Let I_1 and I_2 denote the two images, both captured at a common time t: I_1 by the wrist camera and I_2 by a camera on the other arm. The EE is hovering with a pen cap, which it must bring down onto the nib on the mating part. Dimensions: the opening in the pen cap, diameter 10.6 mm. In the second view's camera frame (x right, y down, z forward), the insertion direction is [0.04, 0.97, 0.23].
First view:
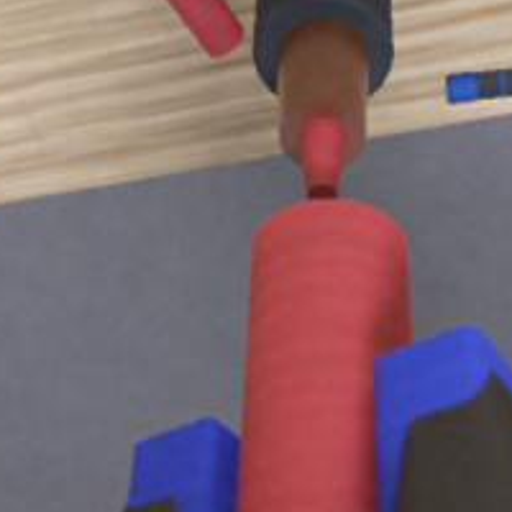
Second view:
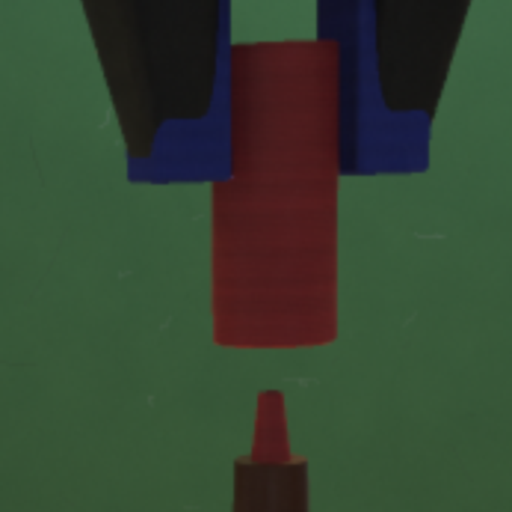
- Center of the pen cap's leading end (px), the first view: [329, 253]
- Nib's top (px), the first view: [322, 195]
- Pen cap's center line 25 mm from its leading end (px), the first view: [329, 498]
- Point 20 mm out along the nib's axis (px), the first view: [320, 372]
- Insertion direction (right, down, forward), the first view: [0.00, -0.84, 0.54]
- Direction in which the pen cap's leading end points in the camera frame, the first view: [0.00, -0.84, 0.54]
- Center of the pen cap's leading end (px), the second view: [274, 341]
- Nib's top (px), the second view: [270, 392]
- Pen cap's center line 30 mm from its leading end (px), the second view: [273, 66]
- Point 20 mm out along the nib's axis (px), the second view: [270, 215]
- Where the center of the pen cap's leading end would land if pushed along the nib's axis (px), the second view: [274, 393]
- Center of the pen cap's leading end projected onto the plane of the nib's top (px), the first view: [329, 205]
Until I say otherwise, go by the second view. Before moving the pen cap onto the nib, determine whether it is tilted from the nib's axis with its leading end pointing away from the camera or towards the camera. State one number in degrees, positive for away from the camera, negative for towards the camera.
0
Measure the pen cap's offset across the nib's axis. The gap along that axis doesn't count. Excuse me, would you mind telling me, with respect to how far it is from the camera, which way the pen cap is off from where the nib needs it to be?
Too near the camera
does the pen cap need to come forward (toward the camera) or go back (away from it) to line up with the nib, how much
back, 1 mm
